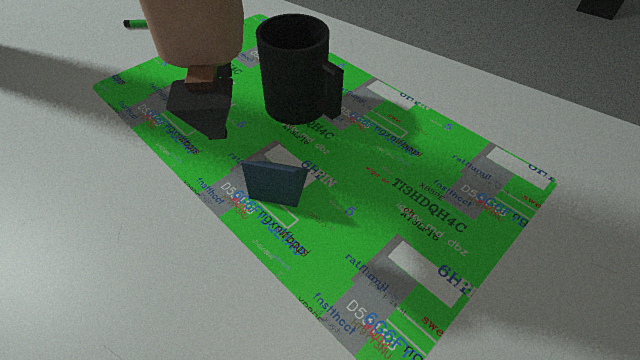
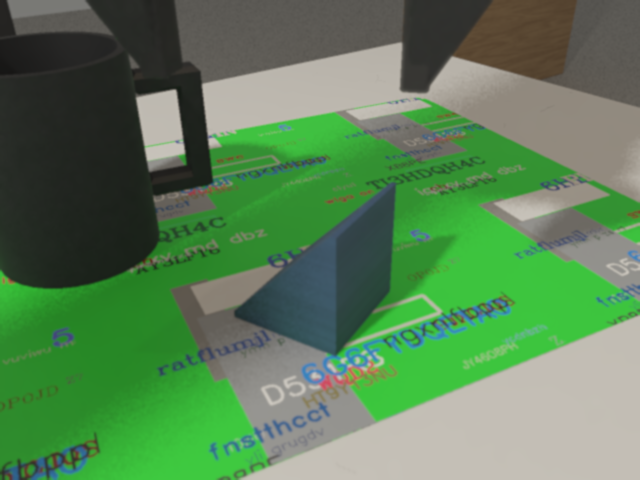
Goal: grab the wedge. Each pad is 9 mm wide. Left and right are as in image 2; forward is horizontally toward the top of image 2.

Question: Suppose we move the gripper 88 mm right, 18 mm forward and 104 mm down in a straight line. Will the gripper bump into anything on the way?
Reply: Yes
